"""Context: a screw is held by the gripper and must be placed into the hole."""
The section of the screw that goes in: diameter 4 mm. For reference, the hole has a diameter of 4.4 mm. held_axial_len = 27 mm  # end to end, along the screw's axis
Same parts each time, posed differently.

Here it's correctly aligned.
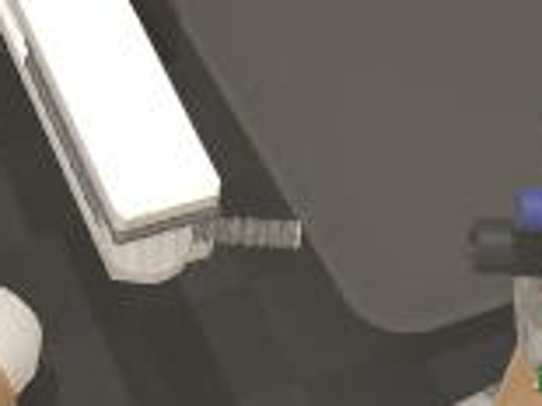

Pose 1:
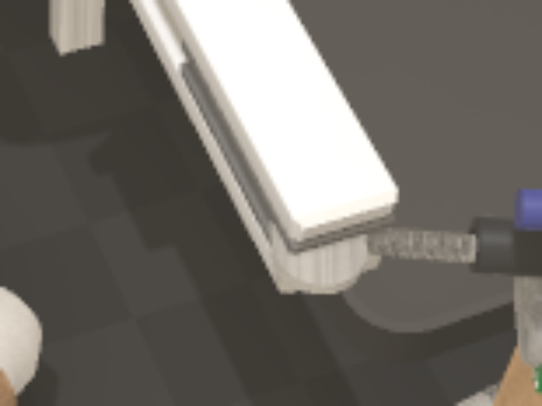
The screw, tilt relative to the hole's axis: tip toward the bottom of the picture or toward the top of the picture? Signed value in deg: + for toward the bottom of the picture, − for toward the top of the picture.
+2
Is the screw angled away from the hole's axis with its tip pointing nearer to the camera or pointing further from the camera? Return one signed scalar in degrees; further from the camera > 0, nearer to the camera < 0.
+2
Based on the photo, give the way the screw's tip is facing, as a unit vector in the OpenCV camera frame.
[1.00, 0.08, -0.01]
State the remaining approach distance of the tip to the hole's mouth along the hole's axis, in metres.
0.0002 m

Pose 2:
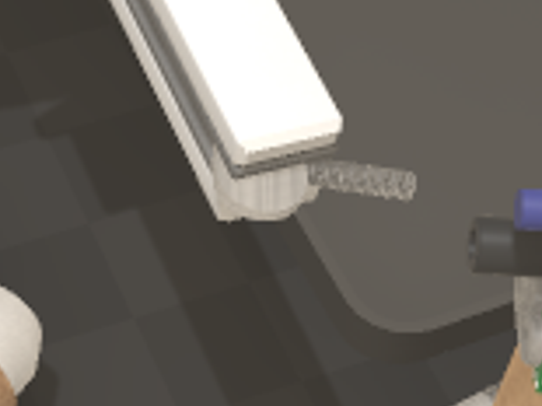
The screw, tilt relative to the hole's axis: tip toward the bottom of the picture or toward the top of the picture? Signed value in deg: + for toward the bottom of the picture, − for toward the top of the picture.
+5
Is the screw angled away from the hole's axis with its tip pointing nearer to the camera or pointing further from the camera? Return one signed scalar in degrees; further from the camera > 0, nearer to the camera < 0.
+7
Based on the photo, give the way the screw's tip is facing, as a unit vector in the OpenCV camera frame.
[0.99, 0.14, 0.08]
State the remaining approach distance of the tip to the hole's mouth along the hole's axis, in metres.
0.0087 m

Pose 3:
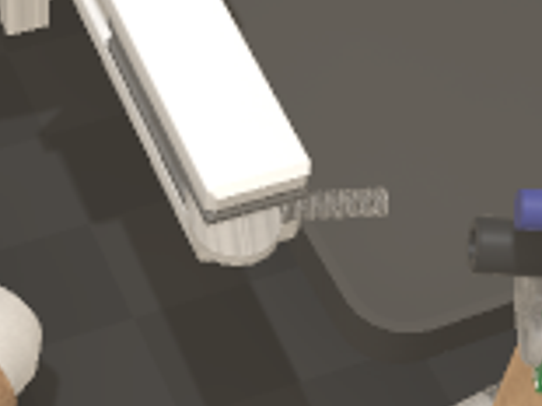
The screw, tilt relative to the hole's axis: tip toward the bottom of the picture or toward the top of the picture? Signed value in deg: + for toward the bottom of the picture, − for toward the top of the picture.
-6
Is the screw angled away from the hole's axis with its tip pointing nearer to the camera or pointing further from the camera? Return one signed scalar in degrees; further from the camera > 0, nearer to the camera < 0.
+4
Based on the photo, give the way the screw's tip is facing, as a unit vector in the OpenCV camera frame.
[1.00, -0.05, 0.03]
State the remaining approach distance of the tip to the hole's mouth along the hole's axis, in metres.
0.0114 m

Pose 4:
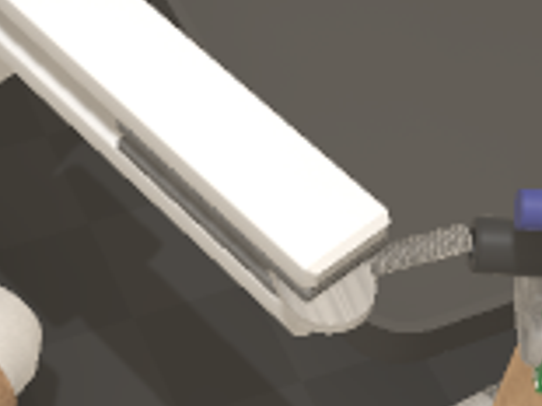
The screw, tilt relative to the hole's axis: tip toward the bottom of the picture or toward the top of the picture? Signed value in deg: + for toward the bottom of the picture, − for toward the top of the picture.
-17
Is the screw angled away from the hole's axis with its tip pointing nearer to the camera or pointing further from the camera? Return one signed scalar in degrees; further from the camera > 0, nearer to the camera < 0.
+10
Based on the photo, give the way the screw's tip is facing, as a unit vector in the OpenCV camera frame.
[0.96, -0.24, 0.12]
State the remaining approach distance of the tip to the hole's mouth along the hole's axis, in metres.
0.0008 m

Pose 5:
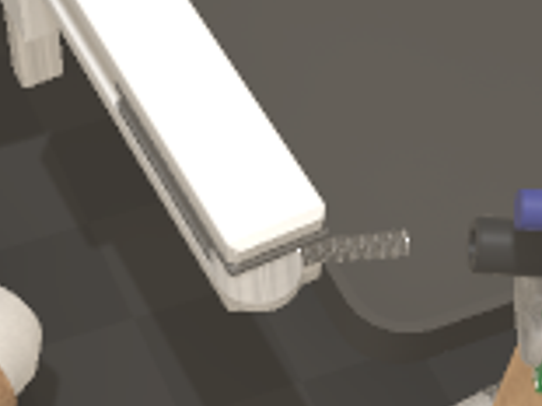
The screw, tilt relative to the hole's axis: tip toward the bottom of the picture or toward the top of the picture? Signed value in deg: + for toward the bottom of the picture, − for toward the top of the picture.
-8
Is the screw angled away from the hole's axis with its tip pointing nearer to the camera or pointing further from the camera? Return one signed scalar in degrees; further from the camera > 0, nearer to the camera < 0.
-4
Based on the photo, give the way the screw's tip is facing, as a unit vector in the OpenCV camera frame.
[0.99, -0.08, -0.12]
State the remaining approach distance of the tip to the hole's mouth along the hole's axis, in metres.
0.0074 m

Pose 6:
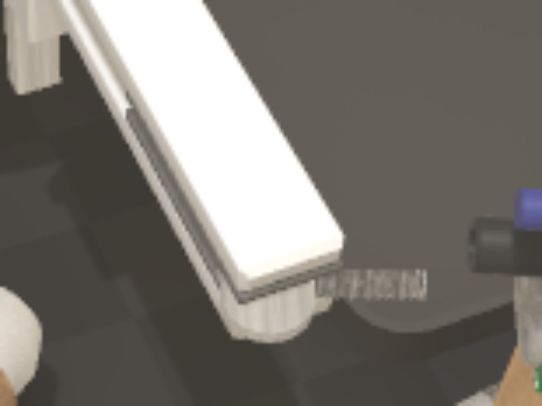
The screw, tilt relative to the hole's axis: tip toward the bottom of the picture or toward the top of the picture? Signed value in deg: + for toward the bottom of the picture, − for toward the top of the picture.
-3
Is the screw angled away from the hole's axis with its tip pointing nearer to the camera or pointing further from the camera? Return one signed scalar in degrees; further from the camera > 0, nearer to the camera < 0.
0
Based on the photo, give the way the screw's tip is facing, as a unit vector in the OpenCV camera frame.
[1.00, 0.01, -0.05]
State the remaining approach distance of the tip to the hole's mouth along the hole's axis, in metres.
0.0066 m
